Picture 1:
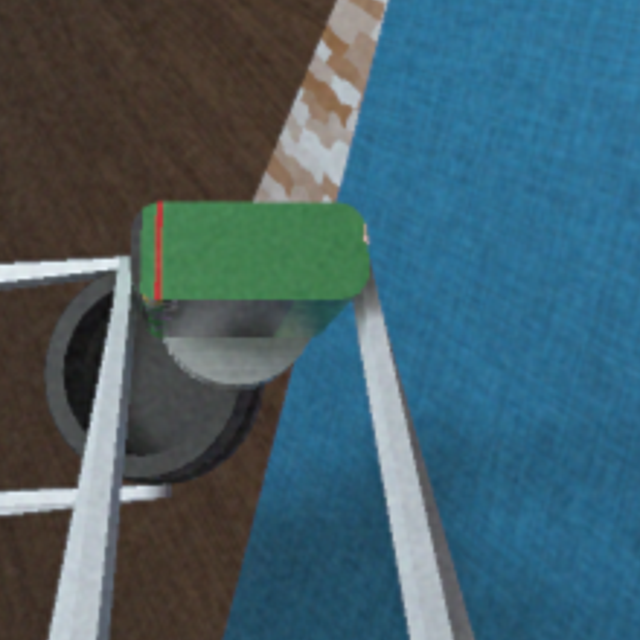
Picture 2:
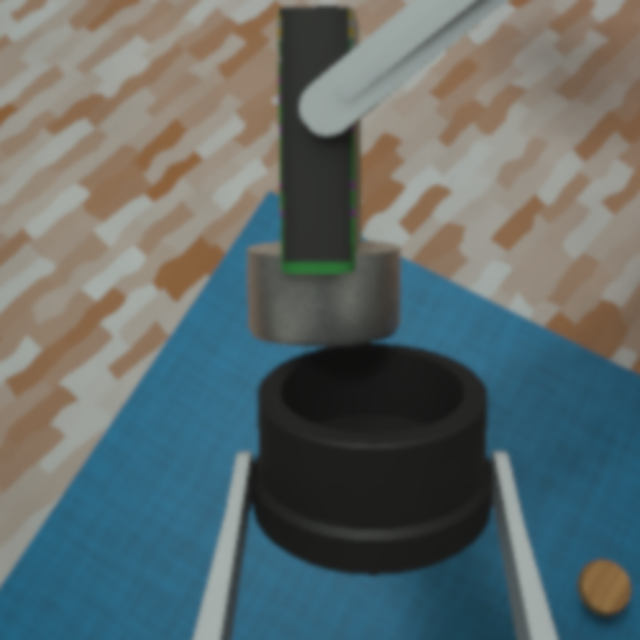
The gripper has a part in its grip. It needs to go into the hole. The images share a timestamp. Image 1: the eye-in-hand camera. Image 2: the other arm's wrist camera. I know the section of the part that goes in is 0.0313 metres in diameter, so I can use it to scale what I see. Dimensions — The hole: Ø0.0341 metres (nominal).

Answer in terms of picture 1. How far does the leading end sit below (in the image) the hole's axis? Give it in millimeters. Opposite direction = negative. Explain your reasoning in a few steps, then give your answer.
Leading end at (233, 310), hole at (142, 366)
Gap along the axis ≈ 3.0 mm
Pushed straight in, it lands at (236, 312)
Its miss has a component of 52.6 px up in the image
Scale that way ≈ 5.03 px/mm
Offset = 52.6 / 5.03 = 10.5 mm
Answer: -10.5

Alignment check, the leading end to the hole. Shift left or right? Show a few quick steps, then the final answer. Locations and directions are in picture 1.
Leading end at (233, 310), hole at (142, 366)
Gap along the axis ≈ 3.0 mm
Pushed straight in, it lands at (236, 312)
Its miss has a component of 93.0 px right
Scale that way ≈ 4.71 px/mm
Offset = 93.0 / 4.71 = 19.7 mm
Answer: left

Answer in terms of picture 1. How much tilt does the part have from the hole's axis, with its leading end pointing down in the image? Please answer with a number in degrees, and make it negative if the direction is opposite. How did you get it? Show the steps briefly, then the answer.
Leading end at (233, 310)
50 mm back along its center line: (245, 266)
If it were straight, that would be at (186, 272)
The difference has a component of 5.8 px up in the image
At about 6.28 px/mm, that's 5.8 / 6.28 = 0.9 mm
Its rear end leans asin(0.9 / 50) = 1° that way, so its leading end points down in the image
Answer: +1

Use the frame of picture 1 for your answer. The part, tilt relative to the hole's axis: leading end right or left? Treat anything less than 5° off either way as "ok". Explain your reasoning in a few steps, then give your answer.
Leading end at (233, 310)
50 mm back along its center line: (245, 266)
If it were straight, that would be at (186, 272)
The difference has a component of 58.4 px right
At about 6.07 px/mm, that's 58.4 / 6.07 = 9.6 mm
Its rear end leans asin(9.6 / 50) = 11° that way, so its leading end points left
Answer: left
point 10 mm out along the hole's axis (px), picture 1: (130, 362)
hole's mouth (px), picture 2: (372, 387)
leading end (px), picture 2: (324, 331)
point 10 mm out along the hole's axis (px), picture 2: (372, 337)
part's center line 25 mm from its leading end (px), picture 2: (323, 209)
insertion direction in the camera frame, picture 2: [0.00, 0.97, 0.25]
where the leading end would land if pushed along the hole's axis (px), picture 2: (324, 344)
